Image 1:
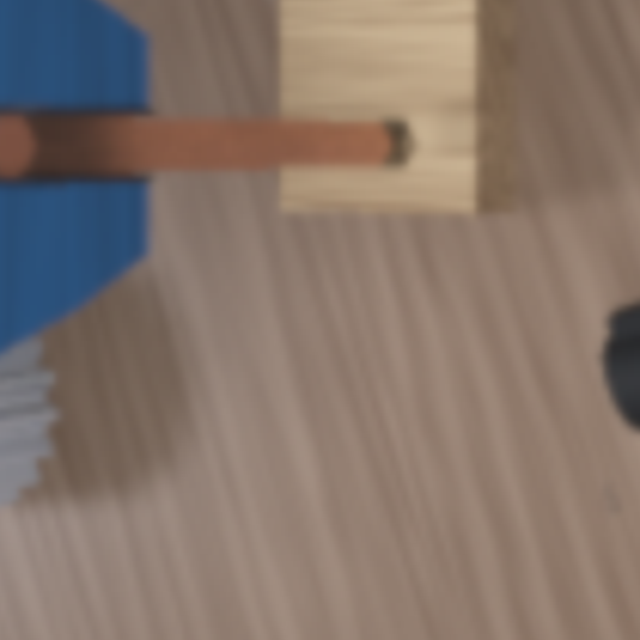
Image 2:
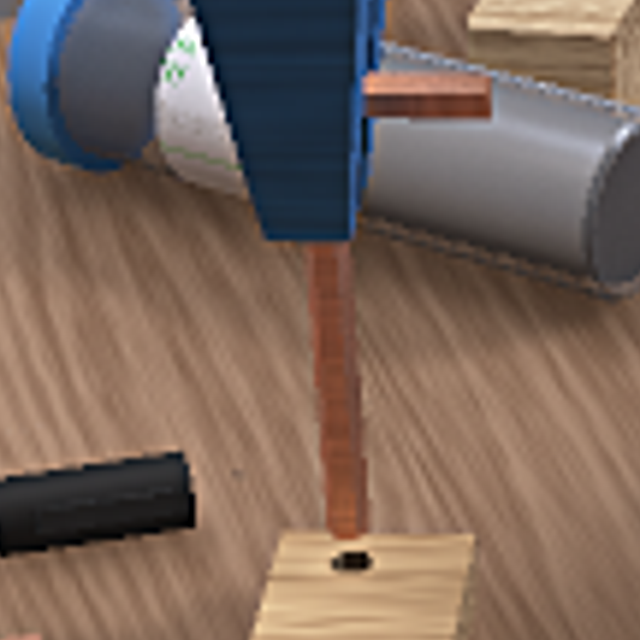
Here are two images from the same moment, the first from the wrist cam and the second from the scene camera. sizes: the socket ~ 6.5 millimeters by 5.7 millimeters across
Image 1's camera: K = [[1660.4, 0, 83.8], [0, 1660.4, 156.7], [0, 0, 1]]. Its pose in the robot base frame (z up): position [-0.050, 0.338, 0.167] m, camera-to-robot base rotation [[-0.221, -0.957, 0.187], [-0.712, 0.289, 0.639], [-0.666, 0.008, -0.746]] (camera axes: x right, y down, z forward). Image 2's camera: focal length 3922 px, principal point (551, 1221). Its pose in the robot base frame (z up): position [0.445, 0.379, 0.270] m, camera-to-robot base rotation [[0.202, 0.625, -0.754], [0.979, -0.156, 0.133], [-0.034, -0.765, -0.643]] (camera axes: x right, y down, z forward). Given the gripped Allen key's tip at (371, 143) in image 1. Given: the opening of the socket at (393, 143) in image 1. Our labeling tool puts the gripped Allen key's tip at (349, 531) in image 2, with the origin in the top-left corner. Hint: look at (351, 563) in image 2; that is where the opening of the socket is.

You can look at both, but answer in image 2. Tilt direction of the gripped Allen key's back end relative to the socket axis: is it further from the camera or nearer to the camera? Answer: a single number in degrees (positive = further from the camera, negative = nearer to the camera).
0

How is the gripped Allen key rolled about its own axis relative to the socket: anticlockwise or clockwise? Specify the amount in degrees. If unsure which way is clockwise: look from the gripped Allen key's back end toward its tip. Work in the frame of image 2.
Unclear from this view: probably between 21 degrees clockwise and 11 degrees anticlockwise. A closer look or another angle would help.

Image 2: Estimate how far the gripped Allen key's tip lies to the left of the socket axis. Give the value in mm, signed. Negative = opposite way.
0.0
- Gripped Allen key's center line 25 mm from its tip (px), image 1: (242, 144)
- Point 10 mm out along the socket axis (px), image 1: (347, 144)
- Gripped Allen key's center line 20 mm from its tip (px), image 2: (339, 399)
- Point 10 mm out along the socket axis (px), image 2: (346, 498)
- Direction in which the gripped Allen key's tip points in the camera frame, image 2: [0.03, 0.76, 0.64]
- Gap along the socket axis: 4.9 mm
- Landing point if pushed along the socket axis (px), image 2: (351, 563)
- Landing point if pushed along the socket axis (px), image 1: (393, 143)

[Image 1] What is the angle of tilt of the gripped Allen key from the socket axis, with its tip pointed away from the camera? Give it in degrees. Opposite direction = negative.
0

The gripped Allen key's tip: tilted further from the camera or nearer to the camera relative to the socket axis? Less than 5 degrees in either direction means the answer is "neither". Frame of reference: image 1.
neither
